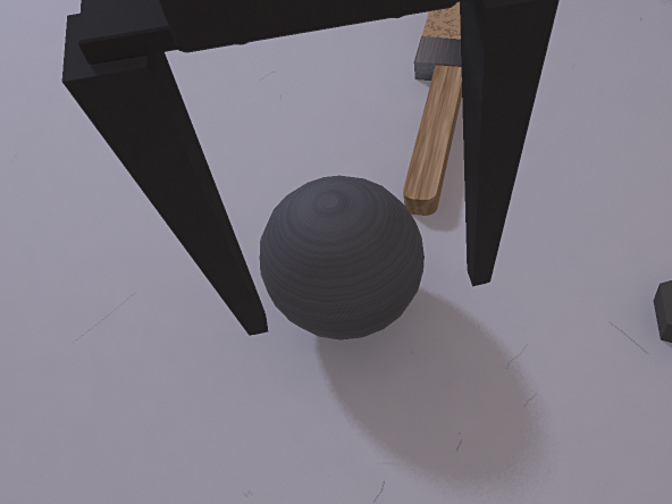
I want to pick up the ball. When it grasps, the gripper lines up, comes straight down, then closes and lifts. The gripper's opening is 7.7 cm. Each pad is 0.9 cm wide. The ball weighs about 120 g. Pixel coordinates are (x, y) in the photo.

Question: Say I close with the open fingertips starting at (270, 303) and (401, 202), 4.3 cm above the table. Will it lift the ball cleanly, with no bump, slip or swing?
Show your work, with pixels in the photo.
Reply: Way in: clear.
The fingers overlap it by 3.0 cm from their tips.
Width at the pads: 7.0 cm
Once gripped, the pads press on it about 10° from head-on.
Weight: about 120 g
Center of mass: (343, 258), 0.1 cm horizontally from the middle of where it's gripped
The pads can hold that.
Answer: Yes.
